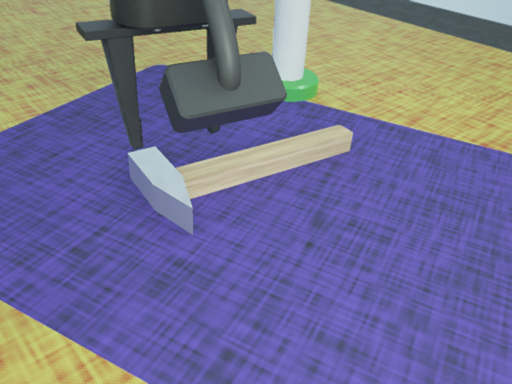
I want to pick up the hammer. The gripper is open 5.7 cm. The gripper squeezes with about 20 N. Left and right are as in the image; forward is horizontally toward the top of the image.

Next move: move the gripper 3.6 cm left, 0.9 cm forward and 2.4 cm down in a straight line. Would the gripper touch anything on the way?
No.
